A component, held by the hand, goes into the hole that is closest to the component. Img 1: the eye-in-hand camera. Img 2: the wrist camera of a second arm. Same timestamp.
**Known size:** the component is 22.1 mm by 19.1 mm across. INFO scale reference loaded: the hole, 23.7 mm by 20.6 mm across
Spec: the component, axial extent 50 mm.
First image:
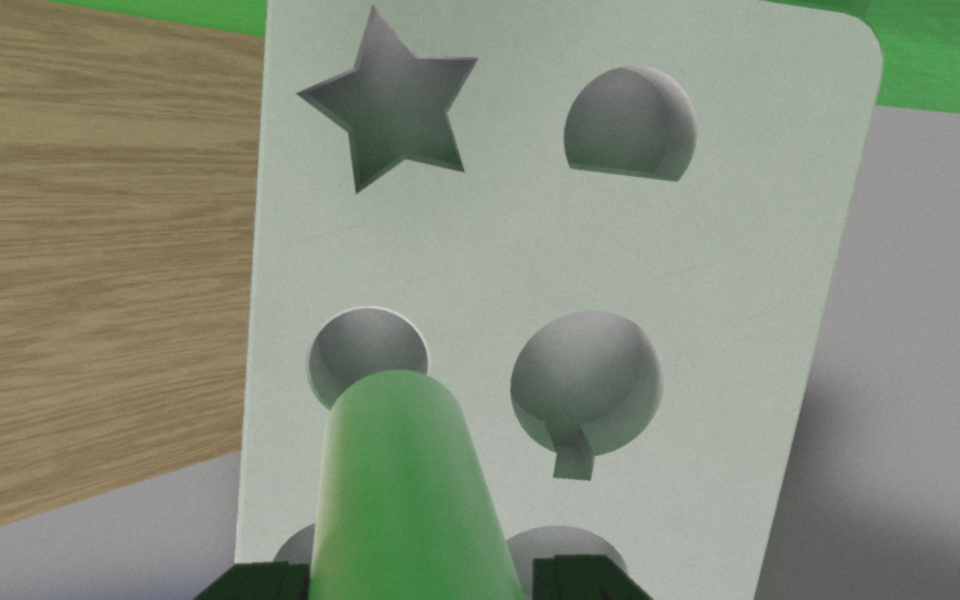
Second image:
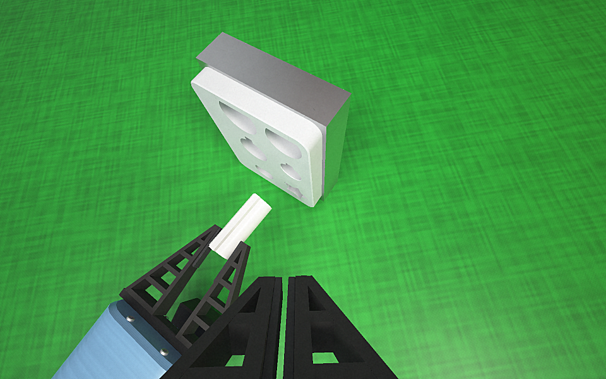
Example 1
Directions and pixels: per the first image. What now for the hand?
Swing the component's rear end 4° left, pivoting on its tip. Turn it 8° clockwise, as seen from its rear end. Shift the component 5.1 mm left and 2.1 mm to the far side. Then push it straight in.
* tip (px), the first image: [396, 436]
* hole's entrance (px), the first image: [368, 366]
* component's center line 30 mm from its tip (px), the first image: [411, 564]
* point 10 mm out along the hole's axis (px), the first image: [365, 387]
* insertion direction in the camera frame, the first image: [-0.08, -0.26, 0.96]
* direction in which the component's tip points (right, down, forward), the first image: [-0.15, -0.25, 0.96]
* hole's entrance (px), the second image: [290, 172]
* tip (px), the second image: [262, 201]
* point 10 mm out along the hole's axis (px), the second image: [283, 181]
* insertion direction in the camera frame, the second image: [0.56, -0.79, 0.26]
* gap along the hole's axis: 32.3 mm
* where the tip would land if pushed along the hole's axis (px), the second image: [285, 170]
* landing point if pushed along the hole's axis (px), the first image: [399, 357]
